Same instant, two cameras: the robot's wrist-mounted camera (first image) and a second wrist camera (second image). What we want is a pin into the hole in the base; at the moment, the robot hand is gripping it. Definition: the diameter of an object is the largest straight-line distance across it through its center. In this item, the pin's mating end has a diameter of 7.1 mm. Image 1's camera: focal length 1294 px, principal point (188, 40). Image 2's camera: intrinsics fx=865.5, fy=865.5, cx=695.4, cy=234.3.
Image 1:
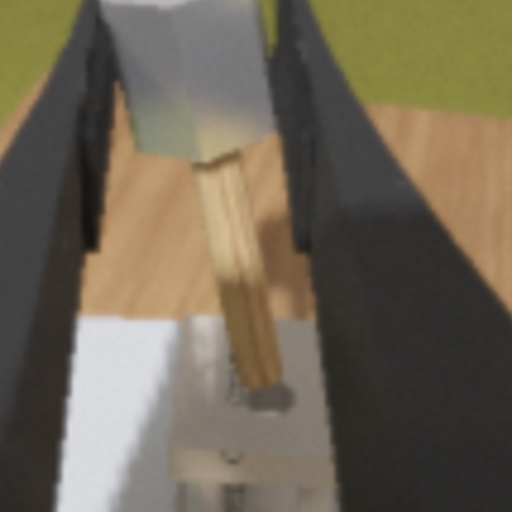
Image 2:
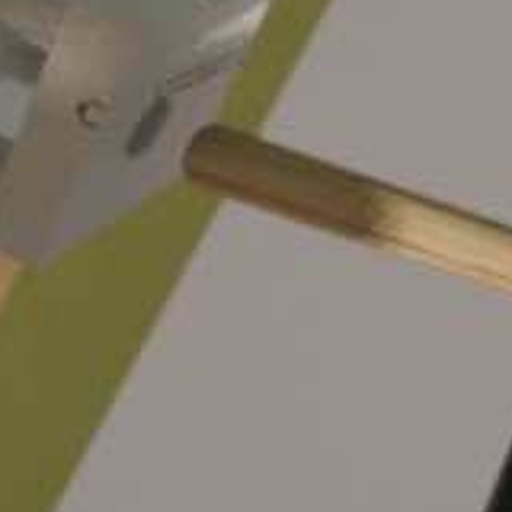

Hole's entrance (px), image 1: (270, 397)
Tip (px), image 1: (260, 377)
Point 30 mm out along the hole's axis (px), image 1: (275, 229)
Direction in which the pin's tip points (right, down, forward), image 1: [0.19, 0.90, 0.41]
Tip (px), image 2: (196, 151)
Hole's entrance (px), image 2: (149, 128)
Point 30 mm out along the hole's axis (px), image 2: (406, 261)
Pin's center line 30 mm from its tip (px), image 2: (470, 246)
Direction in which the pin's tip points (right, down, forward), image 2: [-0.92, -0.34, -0.19]
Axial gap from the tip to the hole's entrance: 6 mm
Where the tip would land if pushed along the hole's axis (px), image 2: (142, 123)
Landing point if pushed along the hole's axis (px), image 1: (259, 407)

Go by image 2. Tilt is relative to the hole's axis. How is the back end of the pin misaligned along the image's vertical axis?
Tilted up

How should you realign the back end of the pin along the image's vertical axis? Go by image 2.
Tilt it down

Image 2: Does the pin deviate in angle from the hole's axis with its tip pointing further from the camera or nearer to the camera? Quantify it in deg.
Further, 6°

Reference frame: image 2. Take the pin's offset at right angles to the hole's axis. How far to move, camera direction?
3 mm away from the camera.

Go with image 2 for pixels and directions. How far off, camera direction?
3 mm too close to the camera.

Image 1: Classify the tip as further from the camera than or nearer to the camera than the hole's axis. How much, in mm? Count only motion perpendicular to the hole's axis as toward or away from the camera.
Nearer, 3 mm

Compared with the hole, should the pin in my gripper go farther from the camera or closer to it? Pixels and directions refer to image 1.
It should go farther from the camera.
